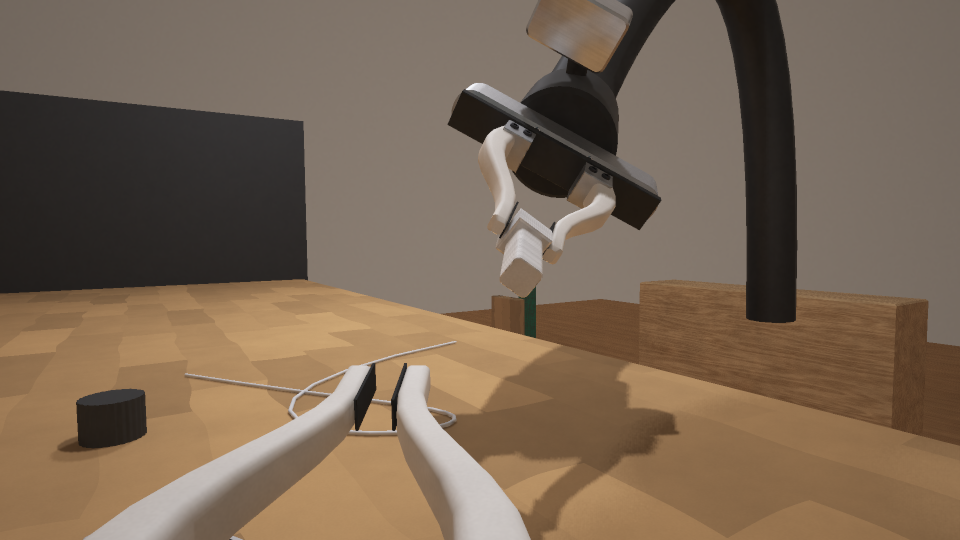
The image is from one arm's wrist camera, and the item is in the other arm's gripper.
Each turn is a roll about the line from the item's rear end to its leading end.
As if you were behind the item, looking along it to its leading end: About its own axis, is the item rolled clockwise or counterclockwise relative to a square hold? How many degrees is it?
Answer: counterclockwise, 9°

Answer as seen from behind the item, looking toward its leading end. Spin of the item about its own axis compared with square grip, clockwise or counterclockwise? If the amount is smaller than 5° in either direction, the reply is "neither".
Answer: counterclockwise
